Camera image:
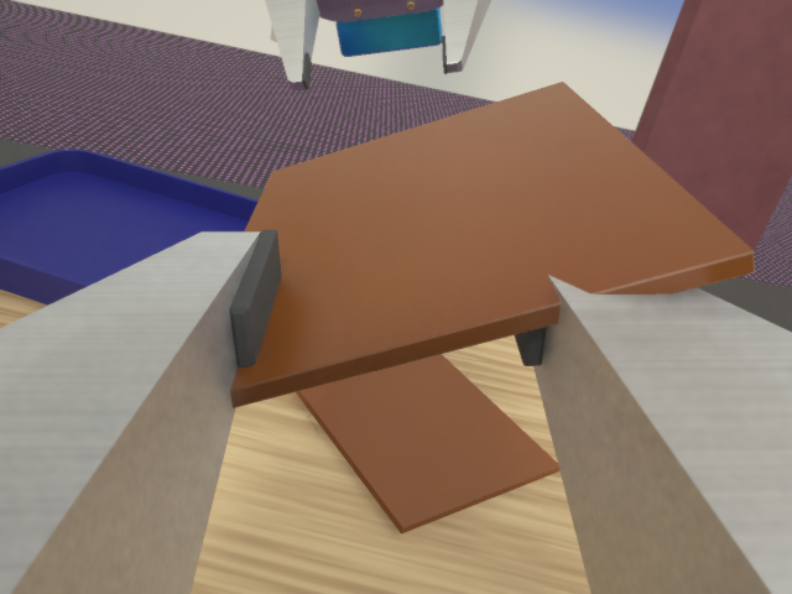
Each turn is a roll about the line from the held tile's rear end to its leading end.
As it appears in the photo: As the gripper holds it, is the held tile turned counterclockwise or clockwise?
Counterclockwise
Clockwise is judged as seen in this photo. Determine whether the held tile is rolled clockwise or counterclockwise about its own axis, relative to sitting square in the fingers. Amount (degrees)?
17.2 deg counterclockwise
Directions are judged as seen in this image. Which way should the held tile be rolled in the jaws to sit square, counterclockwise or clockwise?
Clockwise
